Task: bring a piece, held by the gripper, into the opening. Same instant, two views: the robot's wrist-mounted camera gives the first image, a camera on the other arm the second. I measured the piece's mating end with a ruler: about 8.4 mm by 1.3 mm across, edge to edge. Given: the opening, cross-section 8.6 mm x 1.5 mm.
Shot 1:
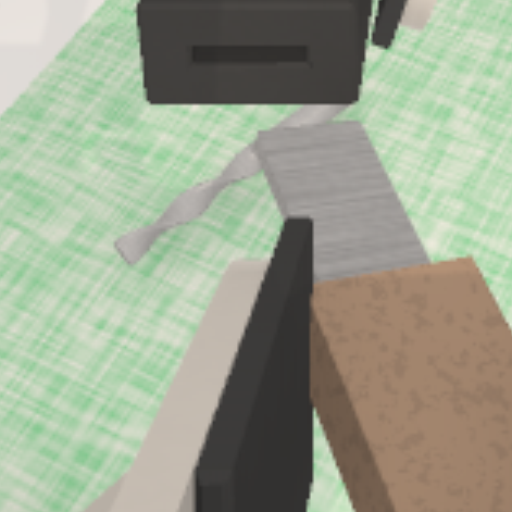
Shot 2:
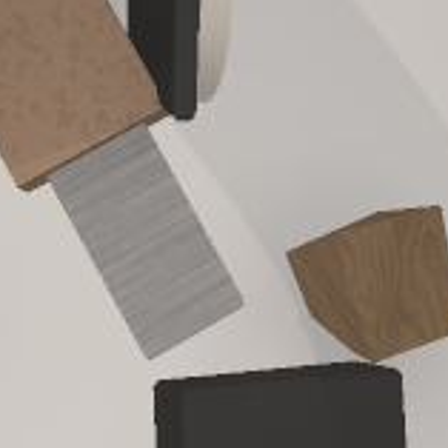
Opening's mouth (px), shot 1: (248, 57)
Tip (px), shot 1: (306, 131)
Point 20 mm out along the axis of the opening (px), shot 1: (199, 243)
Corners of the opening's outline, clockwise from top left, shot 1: (190, 48), (305, 48), (306, 65), (192, 65)
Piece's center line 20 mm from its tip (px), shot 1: (404, 344)
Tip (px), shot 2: (197, 333)
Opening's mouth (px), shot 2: (276, 374)
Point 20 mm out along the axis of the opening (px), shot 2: (261, 102)
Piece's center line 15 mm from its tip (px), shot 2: (102, 160)
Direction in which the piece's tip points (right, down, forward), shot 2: [0.50, 0.86, -0.10]
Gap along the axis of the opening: 3.2 mm
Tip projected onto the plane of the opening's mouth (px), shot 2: (199, 375)
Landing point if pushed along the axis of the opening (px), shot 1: (311, 105)
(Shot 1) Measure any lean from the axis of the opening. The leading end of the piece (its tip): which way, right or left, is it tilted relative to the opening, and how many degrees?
Left, 26°
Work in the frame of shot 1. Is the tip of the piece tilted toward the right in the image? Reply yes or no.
no
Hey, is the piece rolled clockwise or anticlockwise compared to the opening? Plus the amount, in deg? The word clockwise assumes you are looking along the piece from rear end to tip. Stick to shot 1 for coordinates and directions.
15° clockwise
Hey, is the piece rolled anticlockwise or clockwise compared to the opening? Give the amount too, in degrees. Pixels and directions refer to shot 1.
15° clockwise
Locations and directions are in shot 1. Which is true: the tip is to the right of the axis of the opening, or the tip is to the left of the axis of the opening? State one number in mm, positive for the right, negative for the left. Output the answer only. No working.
5.5
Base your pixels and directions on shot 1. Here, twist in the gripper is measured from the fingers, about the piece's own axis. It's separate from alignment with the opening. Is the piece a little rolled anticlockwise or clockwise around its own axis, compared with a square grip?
Clockwise
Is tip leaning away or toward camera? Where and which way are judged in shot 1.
toward
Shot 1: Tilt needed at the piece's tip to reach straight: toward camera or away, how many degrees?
Away, 4°
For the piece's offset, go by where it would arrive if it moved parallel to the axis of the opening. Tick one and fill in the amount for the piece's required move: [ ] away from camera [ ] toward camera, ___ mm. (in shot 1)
Toward camera, 3.4 mm
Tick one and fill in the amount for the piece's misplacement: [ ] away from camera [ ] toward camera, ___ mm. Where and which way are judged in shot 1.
Away from camera, 3.4 mm
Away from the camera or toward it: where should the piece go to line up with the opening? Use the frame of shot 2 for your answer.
Toward it
